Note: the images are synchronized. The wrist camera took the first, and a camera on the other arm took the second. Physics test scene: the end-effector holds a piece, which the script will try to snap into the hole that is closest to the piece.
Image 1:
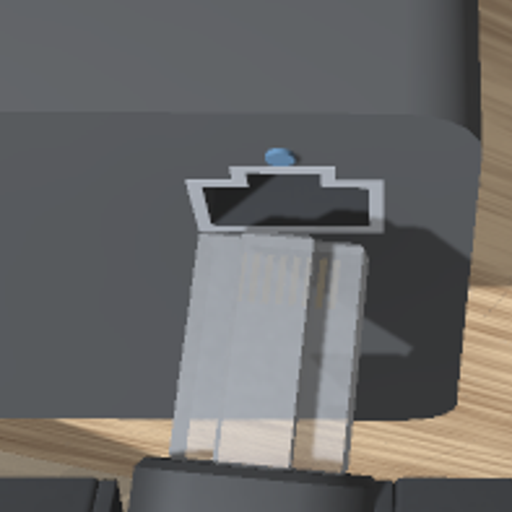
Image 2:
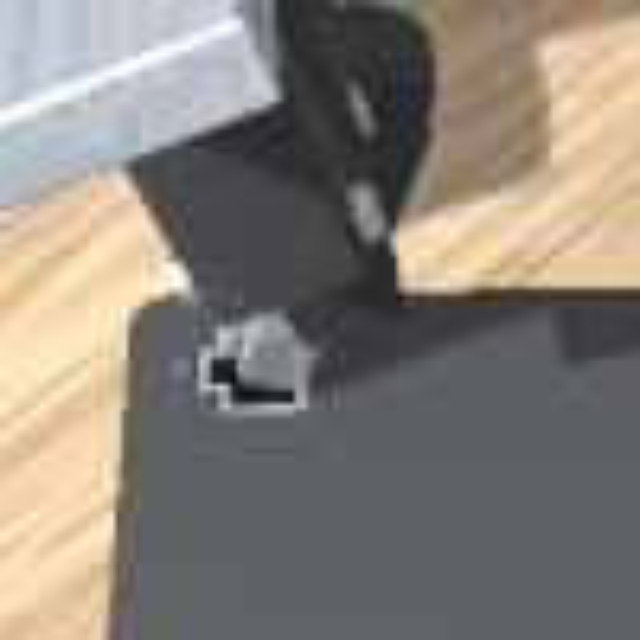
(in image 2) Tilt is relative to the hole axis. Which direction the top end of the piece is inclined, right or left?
It is inclined to the right.
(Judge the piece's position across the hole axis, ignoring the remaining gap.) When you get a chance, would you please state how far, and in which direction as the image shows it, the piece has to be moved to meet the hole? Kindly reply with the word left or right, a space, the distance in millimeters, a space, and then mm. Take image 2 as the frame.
left 0.7 mm
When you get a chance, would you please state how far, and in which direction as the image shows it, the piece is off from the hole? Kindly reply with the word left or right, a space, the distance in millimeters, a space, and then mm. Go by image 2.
right 0.7 mm
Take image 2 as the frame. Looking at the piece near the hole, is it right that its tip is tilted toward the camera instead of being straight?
No
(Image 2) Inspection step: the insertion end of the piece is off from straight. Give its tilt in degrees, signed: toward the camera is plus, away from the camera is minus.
-4.6°
